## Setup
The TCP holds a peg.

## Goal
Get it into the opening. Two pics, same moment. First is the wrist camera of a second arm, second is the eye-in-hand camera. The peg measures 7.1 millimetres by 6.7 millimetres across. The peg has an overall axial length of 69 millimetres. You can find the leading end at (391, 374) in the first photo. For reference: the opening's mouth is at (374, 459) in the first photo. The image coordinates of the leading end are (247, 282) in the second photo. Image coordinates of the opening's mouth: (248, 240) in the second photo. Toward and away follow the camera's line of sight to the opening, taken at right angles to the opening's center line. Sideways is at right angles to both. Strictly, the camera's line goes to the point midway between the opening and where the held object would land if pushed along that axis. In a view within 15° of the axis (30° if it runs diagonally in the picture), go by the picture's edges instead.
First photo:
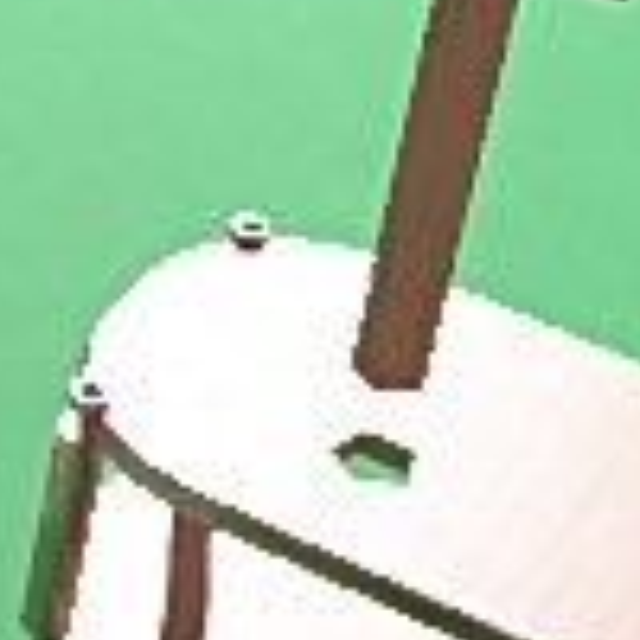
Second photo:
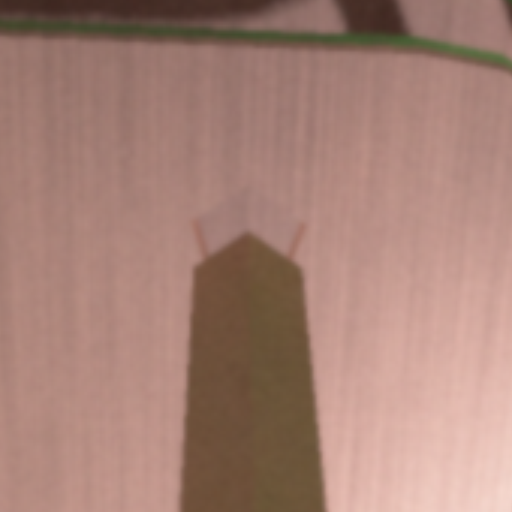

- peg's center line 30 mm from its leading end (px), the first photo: (456, 94)
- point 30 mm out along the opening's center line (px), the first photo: (446, 195)
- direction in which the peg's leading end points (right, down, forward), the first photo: [-0.01, 0.76, 0.65]
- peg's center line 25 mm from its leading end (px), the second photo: (252, 483)
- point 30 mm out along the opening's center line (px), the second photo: (238, 450)
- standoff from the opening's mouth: 11 mm
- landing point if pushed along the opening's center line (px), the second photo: (250, 220)
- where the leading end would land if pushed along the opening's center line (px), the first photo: (366, 467)
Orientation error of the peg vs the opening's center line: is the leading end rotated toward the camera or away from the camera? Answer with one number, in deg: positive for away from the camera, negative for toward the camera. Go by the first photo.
0
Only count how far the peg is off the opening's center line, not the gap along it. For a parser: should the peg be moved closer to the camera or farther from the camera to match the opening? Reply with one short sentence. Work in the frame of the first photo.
It should be moved farther from the camera.
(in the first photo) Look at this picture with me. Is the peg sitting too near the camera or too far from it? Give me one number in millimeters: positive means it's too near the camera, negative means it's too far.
+1 mm
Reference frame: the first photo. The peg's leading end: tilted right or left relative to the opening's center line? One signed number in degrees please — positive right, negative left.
1
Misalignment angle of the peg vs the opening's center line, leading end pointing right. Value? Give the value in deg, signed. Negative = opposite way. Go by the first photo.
1
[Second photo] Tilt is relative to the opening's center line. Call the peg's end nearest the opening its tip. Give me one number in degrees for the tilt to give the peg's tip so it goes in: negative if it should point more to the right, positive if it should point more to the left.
-2°
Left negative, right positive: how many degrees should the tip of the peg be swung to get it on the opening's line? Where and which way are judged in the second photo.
2°
